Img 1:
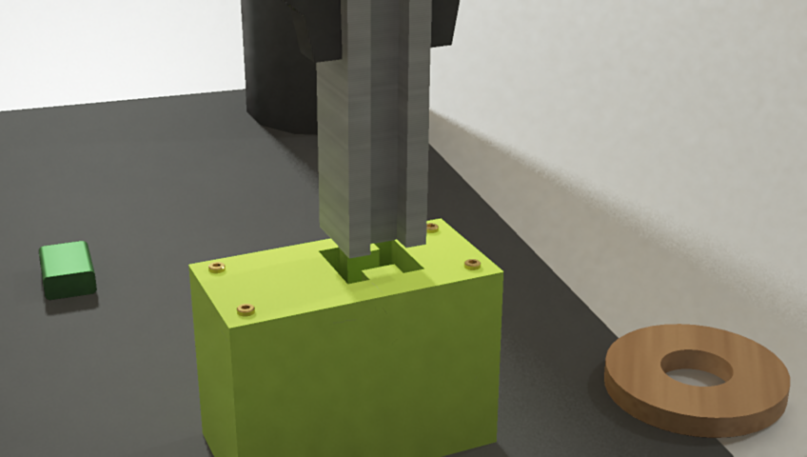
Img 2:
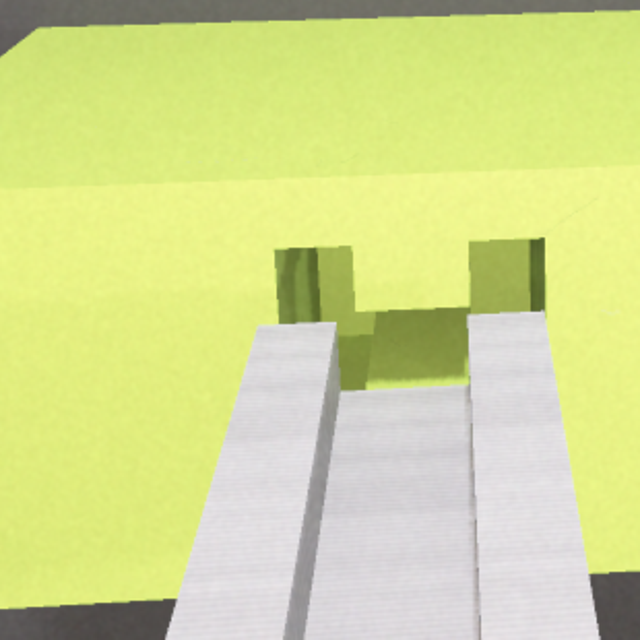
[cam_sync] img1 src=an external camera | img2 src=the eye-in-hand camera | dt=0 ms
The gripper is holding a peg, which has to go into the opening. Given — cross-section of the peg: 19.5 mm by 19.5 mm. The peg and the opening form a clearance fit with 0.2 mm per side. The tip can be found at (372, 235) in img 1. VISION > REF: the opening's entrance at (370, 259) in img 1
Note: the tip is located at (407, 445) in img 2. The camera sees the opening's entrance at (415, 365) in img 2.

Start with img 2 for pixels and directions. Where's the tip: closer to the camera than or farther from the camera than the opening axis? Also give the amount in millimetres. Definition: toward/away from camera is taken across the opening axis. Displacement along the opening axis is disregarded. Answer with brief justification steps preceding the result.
Img 2: tip at (407, 445), opening at (415, 365)
Img 1: tip at (372, 235), opening at (370, 259)
Let g be the gap along the axis, d the offset away from img 2's camera, and s the offset to the right in img 2
s ≈ -0.2 mm
In img 2 it looks 5.4 mm out along the axis: 0.48 g + 0.88 d = 5.4
In img 1 it looks 5.8 mm out along the axis: 0.9 g - 0.42 d + 0.13 s = 5.8
Solving: g = 7.4 mm, d = 2.1 mm
So: 2.1 mm farther

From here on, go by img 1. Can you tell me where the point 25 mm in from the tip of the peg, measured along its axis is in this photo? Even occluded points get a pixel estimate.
(372, 136)

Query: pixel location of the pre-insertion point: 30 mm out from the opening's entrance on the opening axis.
(369, 143)

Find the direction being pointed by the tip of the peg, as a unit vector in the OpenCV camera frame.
[-0.01, 0.91, 0.41]

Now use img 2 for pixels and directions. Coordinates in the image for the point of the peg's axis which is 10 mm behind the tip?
(403, 534)

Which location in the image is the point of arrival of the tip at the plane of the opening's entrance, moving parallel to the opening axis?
(411, 390)

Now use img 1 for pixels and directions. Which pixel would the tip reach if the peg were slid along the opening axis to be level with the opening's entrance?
(372, 263)
